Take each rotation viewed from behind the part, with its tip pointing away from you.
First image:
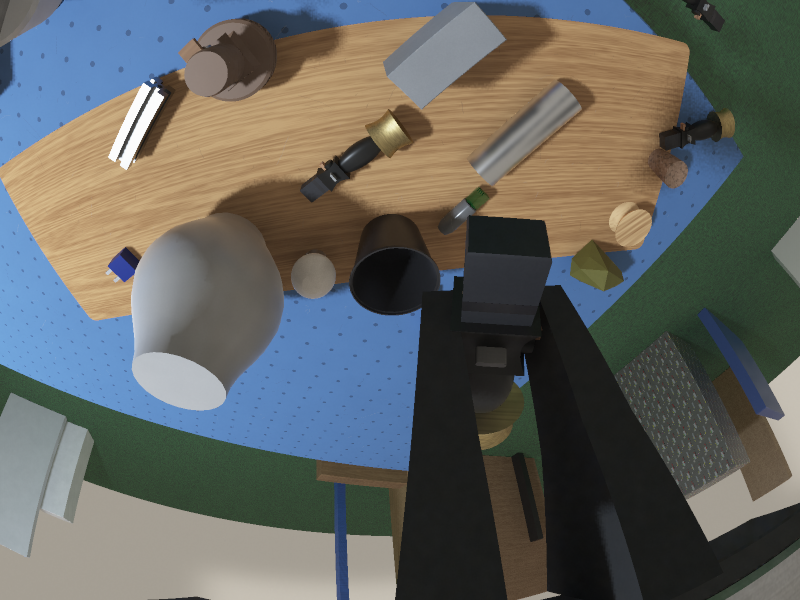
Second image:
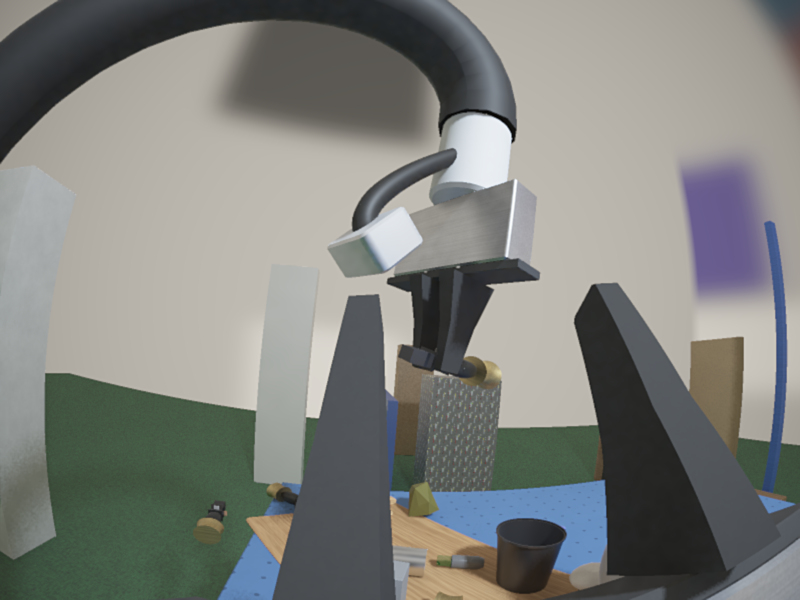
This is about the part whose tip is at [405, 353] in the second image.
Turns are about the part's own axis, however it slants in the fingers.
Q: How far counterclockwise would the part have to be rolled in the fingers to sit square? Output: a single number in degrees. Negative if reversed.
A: -11
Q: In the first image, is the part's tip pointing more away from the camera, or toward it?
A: toward
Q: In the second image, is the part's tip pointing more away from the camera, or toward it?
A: toward
